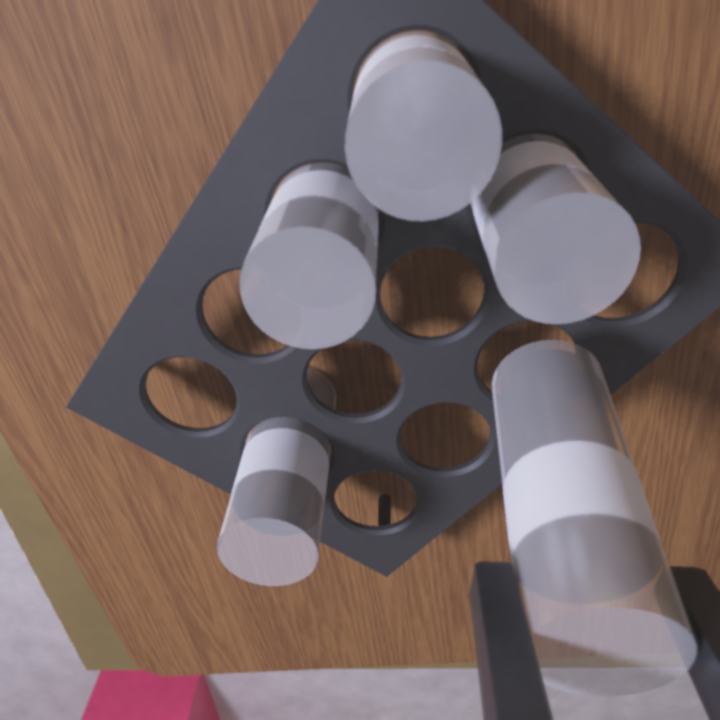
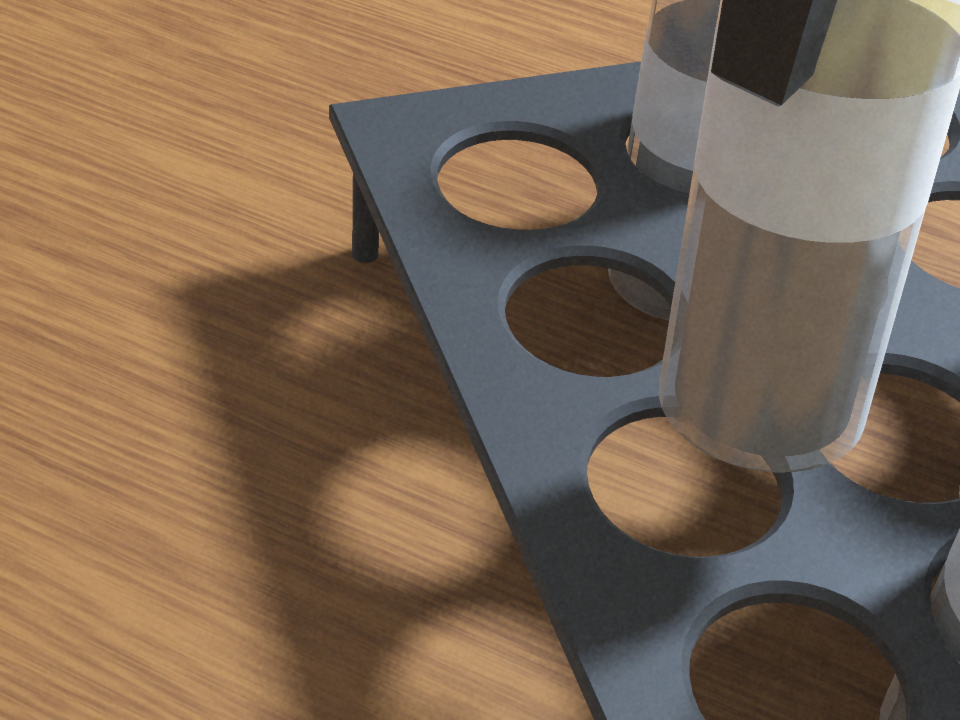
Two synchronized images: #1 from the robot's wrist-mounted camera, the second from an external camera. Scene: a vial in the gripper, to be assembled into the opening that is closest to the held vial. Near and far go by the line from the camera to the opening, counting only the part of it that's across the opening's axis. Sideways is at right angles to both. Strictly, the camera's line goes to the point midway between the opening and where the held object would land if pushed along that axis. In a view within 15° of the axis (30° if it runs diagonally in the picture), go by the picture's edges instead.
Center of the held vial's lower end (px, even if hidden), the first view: (545, 381)
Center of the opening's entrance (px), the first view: (527, 366)
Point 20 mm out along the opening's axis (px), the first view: (542, 410)
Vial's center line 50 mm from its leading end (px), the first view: (583, 550)
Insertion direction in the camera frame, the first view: [0.04, -0.54, 0.84]
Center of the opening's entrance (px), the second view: (686, 472)
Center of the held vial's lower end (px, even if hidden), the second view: (760, 406)
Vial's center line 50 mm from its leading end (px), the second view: (836, 57)
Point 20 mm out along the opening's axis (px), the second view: (711, 370)
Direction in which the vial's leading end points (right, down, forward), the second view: [-0.05, 0.77, 0.63]
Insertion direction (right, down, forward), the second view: [-0.06, 0.72, 0.70]
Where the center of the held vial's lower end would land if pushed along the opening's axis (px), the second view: (734, 498)
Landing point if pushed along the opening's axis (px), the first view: (531, 343)
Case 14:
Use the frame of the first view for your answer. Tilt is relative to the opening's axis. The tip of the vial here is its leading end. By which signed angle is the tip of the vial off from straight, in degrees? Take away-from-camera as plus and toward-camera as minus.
-2°
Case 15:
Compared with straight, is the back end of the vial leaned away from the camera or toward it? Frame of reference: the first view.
Away from the camera
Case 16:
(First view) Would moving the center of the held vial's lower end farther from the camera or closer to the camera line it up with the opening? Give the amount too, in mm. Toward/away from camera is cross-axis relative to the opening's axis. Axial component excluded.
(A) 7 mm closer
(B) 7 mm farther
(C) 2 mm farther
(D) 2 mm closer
B
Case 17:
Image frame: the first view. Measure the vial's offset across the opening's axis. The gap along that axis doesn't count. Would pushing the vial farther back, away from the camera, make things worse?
No
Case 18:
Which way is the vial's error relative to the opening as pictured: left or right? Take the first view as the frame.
Right
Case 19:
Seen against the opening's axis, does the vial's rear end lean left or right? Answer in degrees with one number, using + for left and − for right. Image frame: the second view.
2
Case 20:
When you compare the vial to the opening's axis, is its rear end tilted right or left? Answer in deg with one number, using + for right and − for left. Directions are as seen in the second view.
-2
